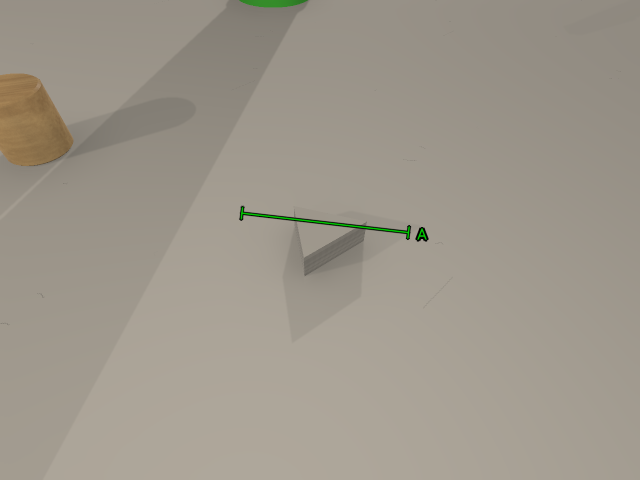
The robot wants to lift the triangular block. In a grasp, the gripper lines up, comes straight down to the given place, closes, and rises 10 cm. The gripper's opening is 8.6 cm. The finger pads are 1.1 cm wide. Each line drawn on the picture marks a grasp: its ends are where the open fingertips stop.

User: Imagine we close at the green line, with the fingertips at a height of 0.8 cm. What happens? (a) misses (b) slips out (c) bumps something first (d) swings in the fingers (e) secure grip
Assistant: e
